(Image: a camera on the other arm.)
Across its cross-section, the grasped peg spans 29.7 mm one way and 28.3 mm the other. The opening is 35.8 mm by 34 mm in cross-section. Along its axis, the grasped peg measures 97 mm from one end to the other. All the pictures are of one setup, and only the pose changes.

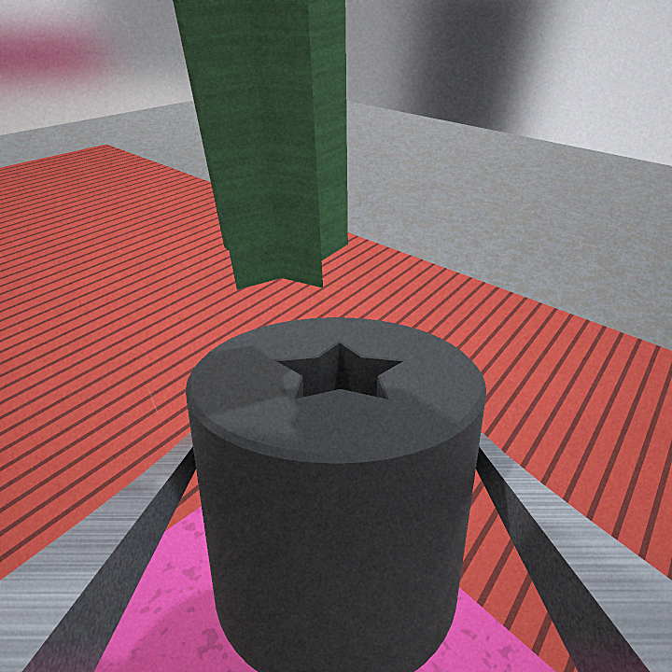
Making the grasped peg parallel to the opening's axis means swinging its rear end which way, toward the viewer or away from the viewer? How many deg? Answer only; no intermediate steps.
Away, 19°
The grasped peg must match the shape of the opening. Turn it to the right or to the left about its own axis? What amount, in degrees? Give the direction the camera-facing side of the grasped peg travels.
0°
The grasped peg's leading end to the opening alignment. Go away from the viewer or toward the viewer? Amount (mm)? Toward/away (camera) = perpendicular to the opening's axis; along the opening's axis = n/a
Away, 5 mm

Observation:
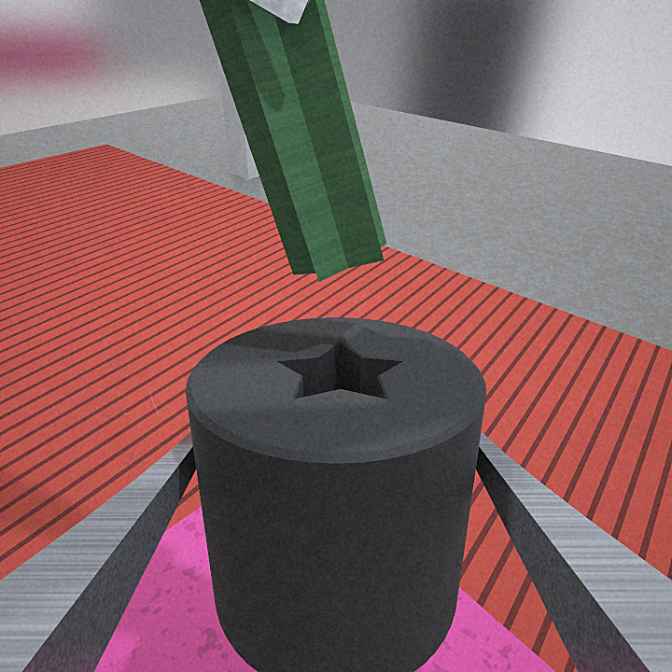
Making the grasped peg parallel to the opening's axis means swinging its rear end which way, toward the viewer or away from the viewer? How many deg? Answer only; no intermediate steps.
0°
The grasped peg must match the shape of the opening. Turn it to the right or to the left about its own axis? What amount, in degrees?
Left, 10°
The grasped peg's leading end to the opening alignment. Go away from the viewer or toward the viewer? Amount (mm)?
Toward, 21 mm

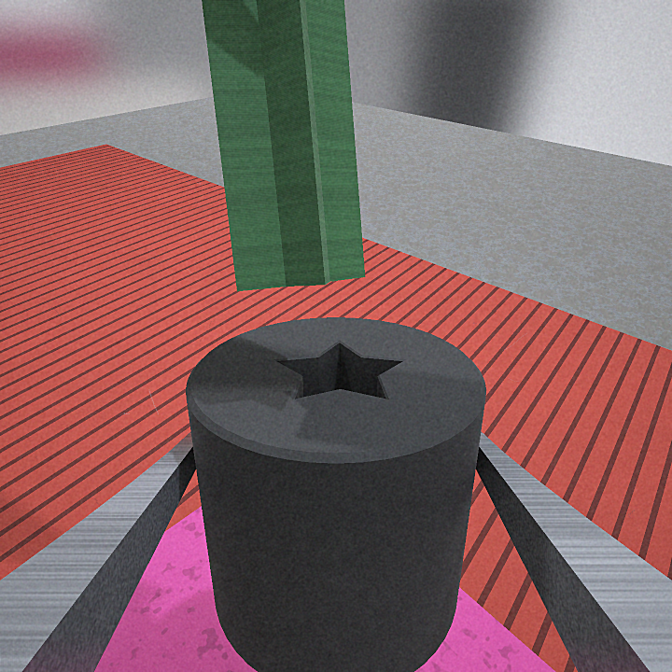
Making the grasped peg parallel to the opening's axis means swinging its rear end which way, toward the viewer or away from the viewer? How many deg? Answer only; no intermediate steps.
Toward, 13°
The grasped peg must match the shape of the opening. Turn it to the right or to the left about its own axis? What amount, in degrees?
Right, 10°
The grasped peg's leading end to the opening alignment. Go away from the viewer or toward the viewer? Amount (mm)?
Away, 11 mm

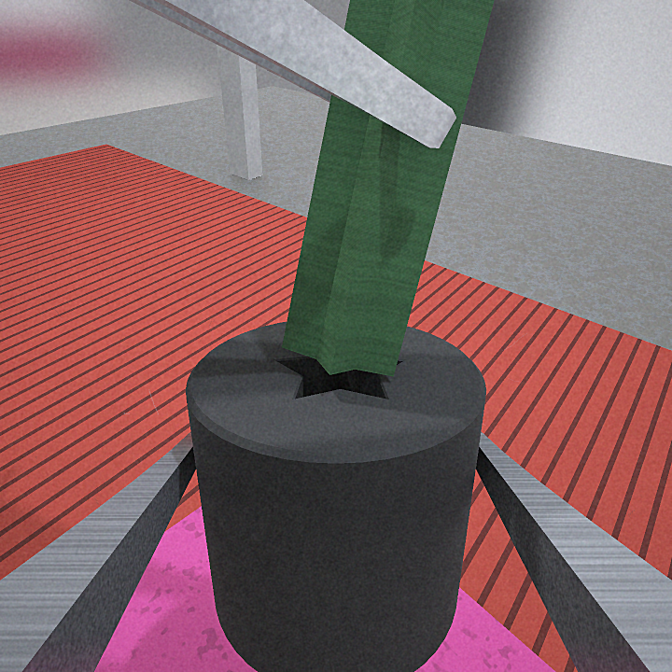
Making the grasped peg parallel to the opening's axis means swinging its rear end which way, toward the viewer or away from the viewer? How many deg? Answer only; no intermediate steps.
Toward, 7°
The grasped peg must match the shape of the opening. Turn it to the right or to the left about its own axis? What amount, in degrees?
Left, 26°
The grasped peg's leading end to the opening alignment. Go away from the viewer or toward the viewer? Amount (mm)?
0 mm

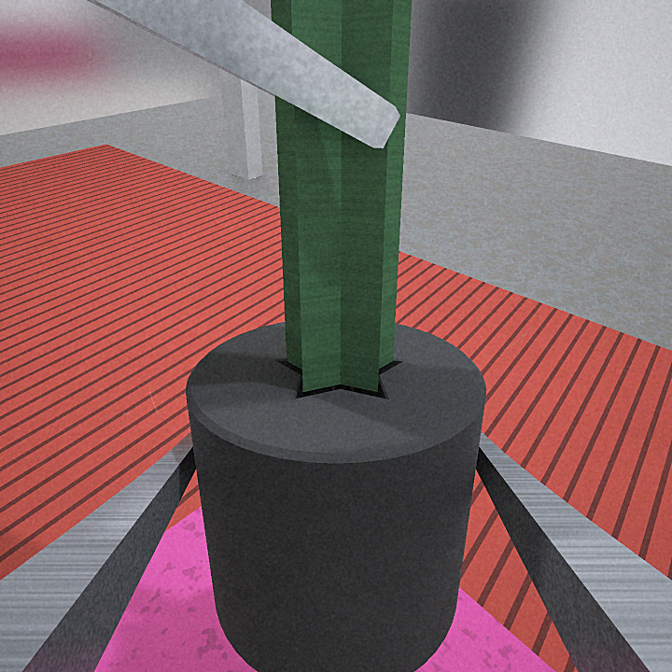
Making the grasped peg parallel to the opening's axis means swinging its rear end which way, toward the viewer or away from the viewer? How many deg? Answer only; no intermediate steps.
0°
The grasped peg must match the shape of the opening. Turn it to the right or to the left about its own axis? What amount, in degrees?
0°
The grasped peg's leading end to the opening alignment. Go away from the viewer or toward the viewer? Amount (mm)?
0 mm

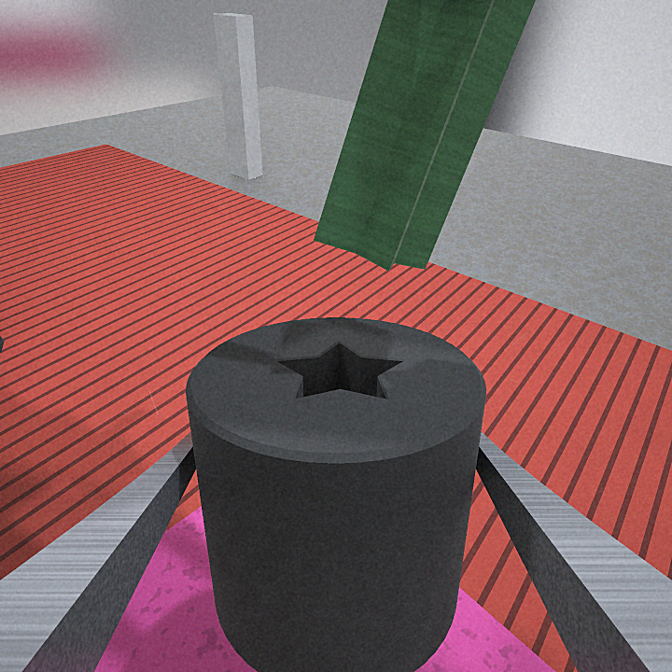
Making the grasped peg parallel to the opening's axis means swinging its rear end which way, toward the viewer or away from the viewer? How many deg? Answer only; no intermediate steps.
Toward, 1°
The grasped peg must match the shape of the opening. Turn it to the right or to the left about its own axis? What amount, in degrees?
Right, 19°
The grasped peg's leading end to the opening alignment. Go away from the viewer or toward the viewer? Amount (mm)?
Toward, 1 mm

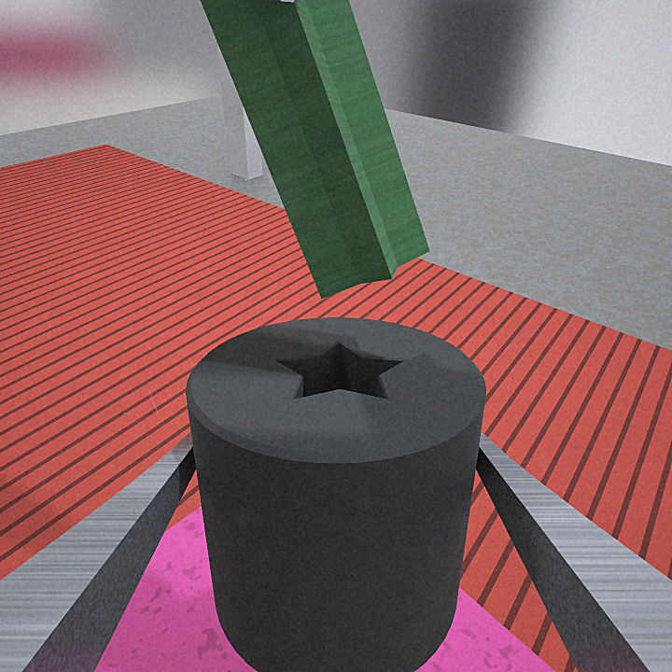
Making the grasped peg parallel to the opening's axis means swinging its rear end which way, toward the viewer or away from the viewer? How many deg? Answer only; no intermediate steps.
Toward, 4°
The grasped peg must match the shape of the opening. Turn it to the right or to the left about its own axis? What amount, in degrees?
Right, 20°
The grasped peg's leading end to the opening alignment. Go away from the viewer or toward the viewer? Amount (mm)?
Toward, 3 mm

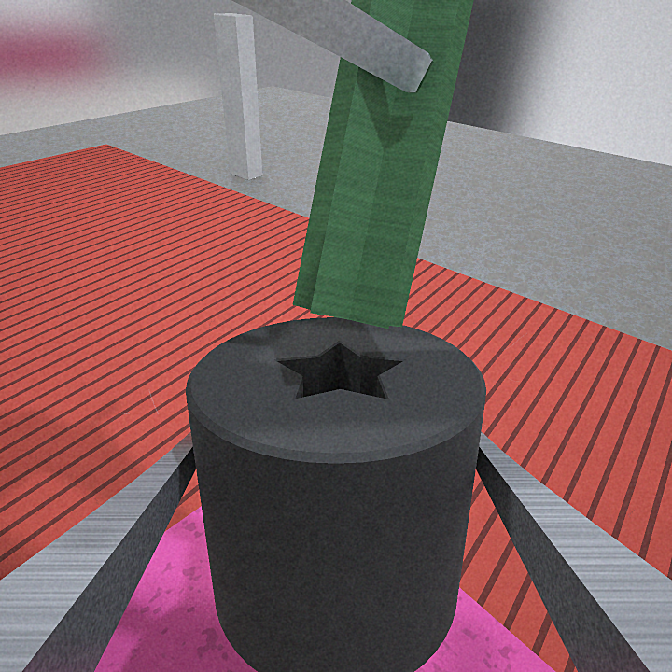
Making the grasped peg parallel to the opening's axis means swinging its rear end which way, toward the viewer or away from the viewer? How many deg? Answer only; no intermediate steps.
Toward, 17°
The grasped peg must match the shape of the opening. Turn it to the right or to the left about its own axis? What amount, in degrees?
Right, 2°
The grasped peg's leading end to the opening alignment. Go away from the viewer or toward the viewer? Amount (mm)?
Away, 1 mm
